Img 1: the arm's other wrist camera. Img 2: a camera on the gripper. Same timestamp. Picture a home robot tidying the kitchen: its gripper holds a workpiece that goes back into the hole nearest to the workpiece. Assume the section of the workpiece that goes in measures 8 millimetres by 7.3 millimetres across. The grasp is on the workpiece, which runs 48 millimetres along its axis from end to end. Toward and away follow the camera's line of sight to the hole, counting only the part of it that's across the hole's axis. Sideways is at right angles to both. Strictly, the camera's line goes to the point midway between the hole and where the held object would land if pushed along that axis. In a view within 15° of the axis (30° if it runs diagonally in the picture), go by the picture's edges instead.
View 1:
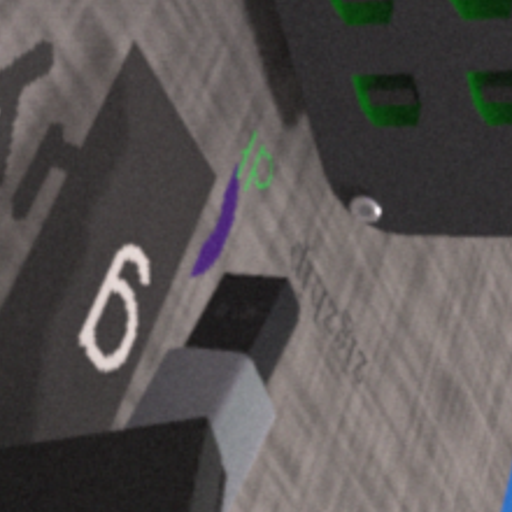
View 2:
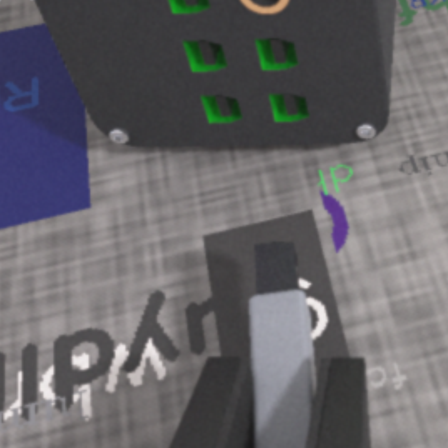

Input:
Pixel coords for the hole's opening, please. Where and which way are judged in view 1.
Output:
[389, 100]

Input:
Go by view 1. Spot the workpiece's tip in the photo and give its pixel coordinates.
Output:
[267, 296]

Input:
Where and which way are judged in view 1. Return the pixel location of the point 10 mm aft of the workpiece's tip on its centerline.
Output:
[230, 365]

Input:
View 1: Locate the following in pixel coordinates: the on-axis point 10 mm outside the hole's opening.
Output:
[361, 142]

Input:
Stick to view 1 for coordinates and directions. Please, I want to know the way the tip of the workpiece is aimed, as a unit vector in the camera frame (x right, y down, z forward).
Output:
[0.34, -0.67, 0.66]

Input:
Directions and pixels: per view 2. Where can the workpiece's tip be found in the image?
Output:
[276, 252]

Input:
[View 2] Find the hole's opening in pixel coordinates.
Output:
[289, 107]

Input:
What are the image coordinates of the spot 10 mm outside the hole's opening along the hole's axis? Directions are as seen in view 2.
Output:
[284, 141]

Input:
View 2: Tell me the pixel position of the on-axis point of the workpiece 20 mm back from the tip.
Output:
[282, 344]

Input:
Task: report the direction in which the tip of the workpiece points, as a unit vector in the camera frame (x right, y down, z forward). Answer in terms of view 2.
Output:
[-0.15, -0.78, 0.60]

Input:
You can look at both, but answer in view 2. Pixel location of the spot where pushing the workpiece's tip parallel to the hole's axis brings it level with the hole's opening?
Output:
[298, 109]

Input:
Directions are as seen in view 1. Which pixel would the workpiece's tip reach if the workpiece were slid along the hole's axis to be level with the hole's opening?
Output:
[387, 112]

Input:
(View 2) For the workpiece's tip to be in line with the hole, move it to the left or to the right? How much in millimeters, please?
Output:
2 mm left

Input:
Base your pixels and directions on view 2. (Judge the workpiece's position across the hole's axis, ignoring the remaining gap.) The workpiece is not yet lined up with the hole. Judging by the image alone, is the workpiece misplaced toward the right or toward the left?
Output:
Toward the right

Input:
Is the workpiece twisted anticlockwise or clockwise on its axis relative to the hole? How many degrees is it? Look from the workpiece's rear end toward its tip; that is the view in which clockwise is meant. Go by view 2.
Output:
1° clockwise

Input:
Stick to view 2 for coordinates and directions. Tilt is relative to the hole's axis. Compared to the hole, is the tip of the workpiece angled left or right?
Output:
Left.

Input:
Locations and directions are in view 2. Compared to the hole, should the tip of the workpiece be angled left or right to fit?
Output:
Right.

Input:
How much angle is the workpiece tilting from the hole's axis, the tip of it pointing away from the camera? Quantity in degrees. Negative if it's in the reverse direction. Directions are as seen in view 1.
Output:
-9

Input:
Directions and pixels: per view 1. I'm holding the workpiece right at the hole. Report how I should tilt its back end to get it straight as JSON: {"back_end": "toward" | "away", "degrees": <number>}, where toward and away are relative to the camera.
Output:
{"back_end": "toward", "degrees": 9}
